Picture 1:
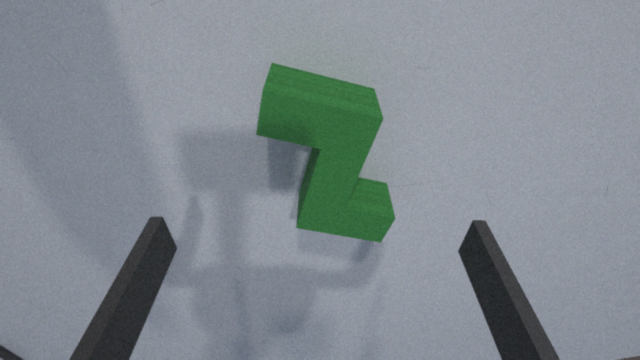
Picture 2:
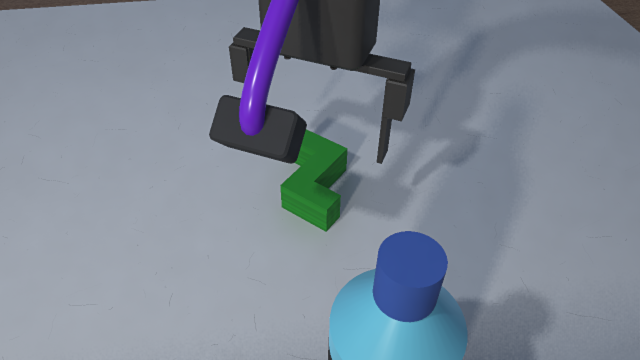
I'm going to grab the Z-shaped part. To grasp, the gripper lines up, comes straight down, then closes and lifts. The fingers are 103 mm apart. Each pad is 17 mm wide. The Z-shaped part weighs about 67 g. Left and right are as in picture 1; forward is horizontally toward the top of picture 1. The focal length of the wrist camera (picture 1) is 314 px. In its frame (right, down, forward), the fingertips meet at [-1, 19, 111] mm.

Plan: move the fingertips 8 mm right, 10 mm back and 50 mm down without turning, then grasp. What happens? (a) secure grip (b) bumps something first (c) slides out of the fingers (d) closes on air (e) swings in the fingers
a

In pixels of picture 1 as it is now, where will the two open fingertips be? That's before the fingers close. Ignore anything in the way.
[231, 167] and [438, 169]

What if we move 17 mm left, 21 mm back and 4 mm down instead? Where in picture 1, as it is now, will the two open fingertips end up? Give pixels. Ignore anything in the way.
[148, 256] and [402, 259]

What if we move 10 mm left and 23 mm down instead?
[168, 187] and [420, 190]

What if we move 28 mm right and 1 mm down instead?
[252, 228] and [542, 231]

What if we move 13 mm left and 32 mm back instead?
[165, 281] and [411, 284]
